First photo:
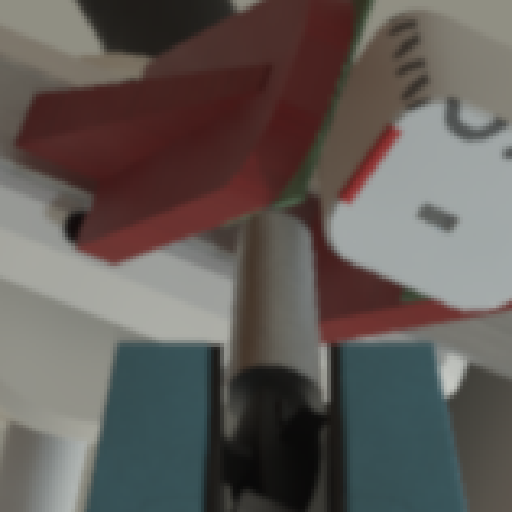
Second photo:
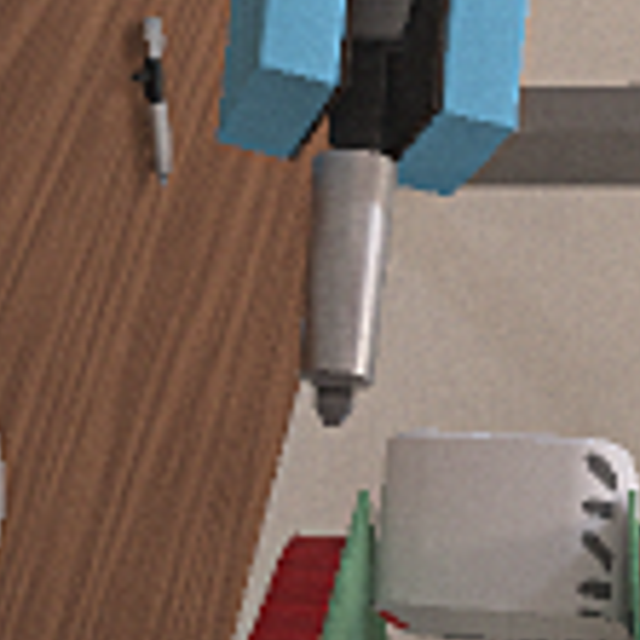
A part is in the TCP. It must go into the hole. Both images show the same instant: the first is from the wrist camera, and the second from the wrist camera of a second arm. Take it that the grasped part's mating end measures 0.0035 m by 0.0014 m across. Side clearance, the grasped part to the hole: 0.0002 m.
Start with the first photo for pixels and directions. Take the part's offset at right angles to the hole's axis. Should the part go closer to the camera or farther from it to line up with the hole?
Farther
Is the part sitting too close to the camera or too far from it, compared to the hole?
Too close
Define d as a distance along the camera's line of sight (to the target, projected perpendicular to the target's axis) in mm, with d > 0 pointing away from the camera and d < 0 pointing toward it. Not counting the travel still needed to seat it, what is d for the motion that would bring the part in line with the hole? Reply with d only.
4
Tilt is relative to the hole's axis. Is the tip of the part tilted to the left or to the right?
The tip is tilted to the right.
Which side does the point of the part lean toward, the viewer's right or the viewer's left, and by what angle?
The viewer's right, 3°
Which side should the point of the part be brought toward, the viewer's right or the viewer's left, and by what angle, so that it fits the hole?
The viewer's left, 3°
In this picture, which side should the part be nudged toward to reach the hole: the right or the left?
It should be nudged toward the right.
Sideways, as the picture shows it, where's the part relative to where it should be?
Too far left
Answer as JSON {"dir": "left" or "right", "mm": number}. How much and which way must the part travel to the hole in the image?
{"dir": "right", "mm": 15}
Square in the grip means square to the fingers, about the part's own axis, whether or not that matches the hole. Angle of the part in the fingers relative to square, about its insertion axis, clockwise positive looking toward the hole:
+29°
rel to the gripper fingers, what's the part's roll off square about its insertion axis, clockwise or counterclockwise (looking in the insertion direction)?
clockwise
